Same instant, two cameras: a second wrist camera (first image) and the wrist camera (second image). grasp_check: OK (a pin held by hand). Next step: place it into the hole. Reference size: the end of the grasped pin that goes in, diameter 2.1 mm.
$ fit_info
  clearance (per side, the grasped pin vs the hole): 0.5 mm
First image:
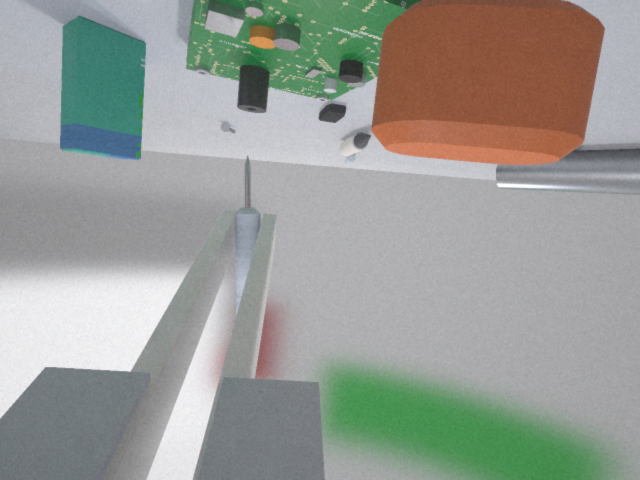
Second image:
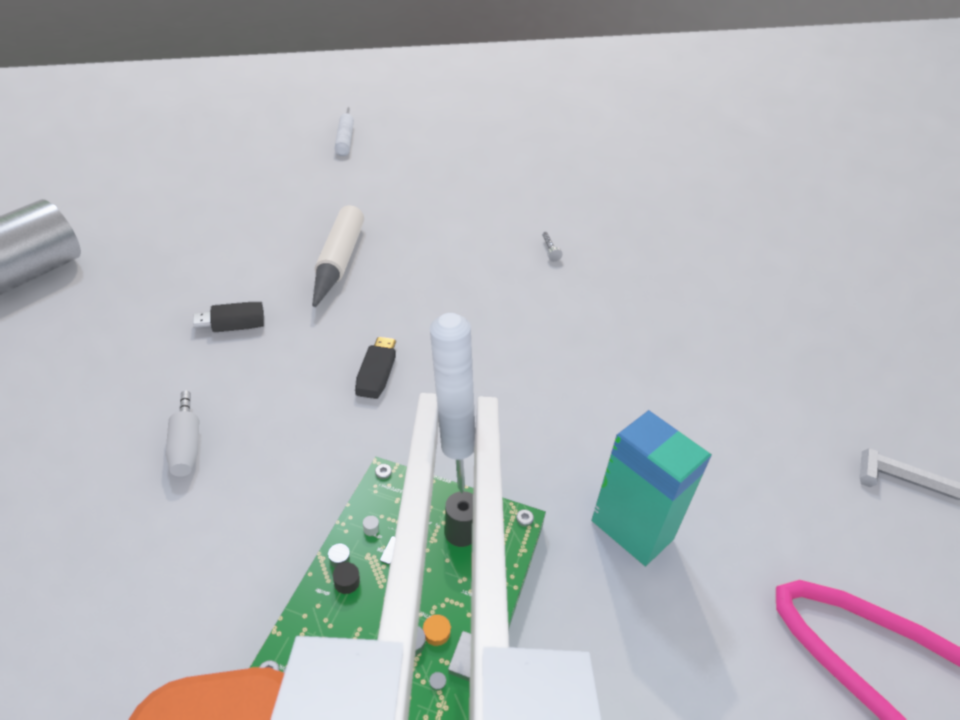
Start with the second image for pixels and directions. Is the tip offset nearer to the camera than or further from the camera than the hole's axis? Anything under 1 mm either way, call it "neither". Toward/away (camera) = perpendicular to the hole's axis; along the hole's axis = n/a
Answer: Nearer
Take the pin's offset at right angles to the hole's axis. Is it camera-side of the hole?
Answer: Yes.
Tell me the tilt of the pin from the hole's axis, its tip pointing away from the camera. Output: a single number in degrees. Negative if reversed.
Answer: 1
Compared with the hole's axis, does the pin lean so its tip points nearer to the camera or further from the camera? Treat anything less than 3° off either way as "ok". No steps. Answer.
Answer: ok
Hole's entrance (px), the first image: (251, 109)
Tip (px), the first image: (247, 155)
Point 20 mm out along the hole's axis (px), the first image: (247, 165)
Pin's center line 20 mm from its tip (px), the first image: (247, 214)
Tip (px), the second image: (461, 493)
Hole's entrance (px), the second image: (463, 505)
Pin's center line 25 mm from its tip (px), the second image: (457, 431)
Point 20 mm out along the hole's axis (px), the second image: (466, 462)
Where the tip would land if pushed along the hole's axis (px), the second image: (459, 530)
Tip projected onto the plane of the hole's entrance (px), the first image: (251, 103)
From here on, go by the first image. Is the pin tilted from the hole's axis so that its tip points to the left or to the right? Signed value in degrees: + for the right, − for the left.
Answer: -5
